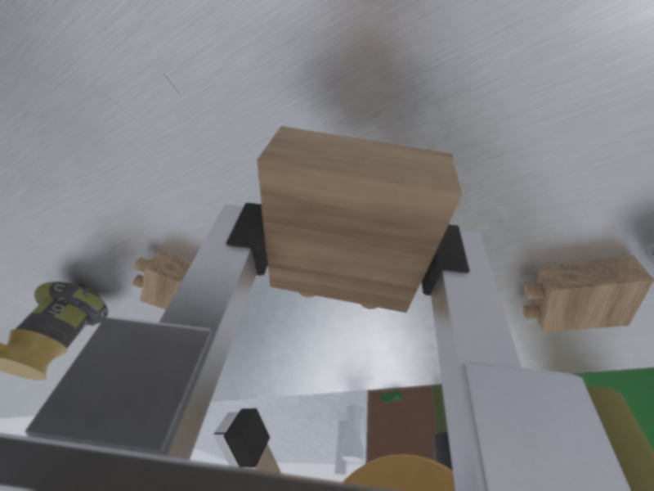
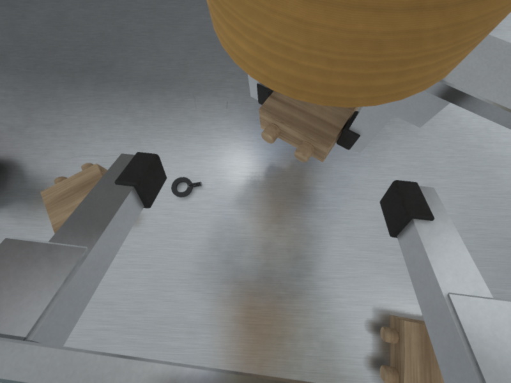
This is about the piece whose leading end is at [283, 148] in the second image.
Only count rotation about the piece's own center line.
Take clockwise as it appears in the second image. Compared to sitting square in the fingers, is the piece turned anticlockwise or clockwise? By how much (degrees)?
Anticlockwise, 3 deg

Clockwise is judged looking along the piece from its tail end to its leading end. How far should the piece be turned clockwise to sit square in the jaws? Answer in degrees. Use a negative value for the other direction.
-3

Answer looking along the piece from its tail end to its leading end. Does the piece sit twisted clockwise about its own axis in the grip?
Yes

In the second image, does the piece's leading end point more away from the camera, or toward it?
Toward
